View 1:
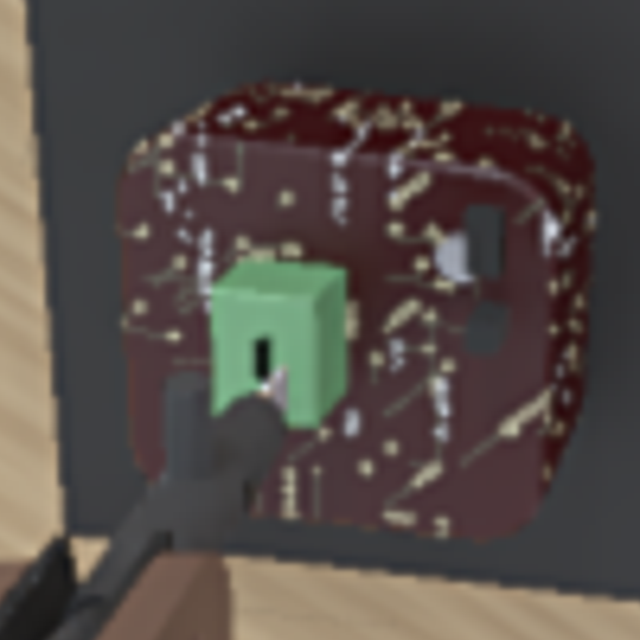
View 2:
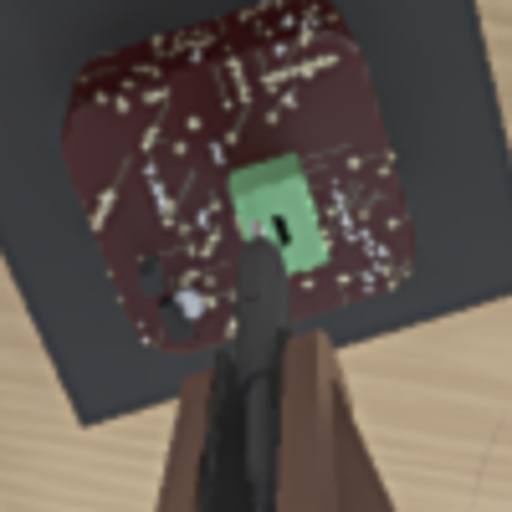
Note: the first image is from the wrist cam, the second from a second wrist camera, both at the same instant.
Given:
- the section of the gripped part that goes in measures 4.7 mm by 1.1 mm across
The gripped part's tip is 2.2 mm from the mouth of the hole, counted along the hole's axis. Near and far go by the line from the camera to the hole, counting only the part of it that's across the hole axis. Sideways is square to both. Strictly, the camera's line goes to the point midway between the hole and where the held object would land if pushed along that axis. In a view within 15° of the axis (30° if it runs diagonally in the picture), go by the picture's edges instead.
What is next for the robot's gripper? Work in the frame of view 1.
Tilt the gripped part's rear end 2.3° left, pivoting on its tip. Move the gripped part 3.1 mm left. Then push it straight in.
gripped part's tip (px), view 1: (283, 387)
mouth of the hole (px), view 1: (262, 360)
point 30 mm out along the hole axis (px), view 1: (121, 510)
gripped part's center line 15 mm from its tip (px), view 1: (230, 459)
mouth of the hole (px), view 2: (281, 230)
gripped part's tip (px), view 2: (260, 233)
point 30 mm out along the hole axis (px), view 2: (302, 332)
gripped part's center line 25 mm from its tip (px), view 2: (264, 320)
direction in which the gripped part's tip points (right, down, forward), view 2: [-0.05, -0.48, 0.88]
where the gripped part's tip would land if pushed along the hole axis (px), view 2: (259, 226)
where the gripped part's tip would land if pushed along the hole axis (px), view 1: (291, 377)
